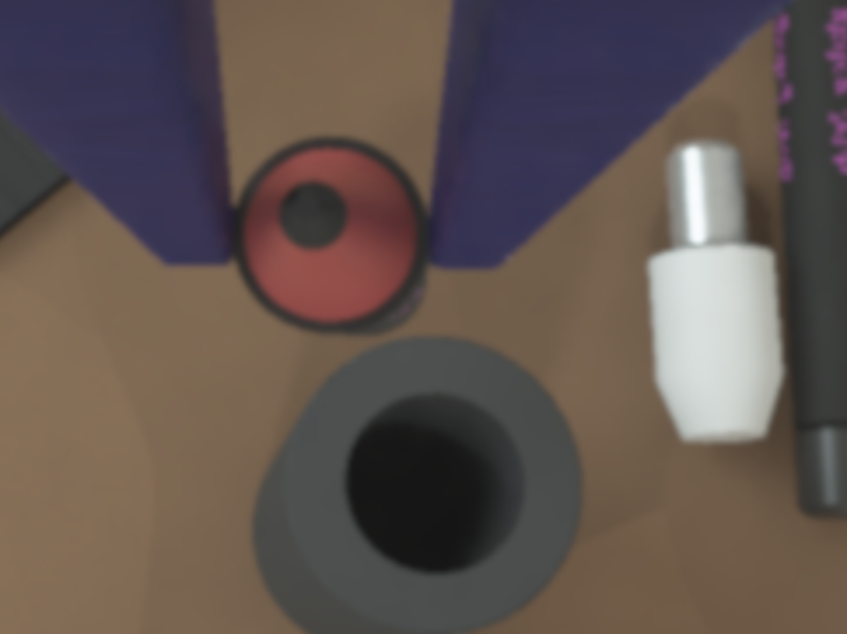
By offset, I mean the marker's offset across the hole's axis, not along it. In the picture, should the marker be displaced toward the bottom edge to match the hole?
Yes
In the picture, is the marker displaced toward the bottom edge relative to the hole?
No
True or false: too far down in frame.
False
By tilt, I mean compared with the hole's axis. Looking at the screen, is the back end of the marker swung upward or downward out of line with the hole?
downward
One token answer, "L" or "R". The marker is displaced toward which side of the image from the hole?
L
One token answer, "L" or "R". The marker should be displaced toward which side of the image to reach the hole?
R
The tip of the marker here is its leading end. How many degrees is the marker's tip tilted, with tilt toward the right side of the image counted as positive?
8.0°
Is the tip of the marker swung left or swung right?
It's swung right.
